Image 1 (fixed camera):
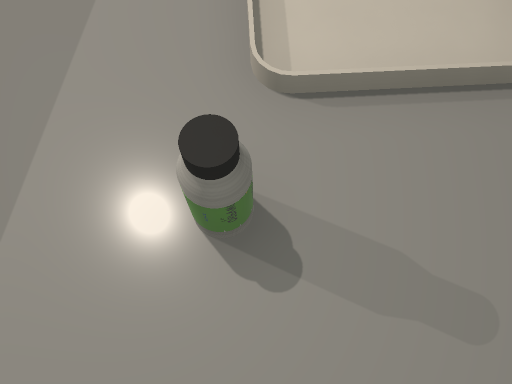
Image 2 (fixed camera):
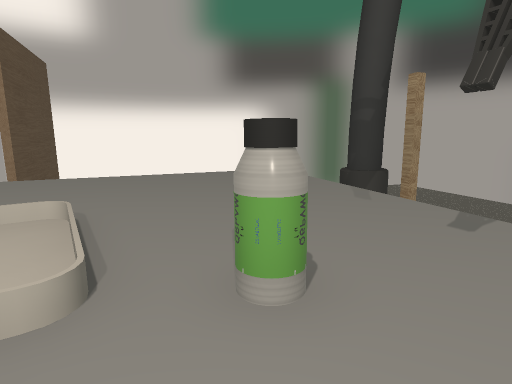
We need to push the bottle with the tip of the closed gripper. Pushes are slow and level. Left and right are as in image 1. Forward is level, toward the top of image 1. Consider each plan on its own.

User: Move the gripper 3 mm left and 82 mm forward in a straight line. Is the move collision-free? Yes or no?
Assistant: Yes

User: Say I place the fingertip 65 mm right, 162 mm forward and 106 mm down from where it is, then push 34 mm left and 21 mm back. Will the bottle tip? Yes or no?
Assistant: No
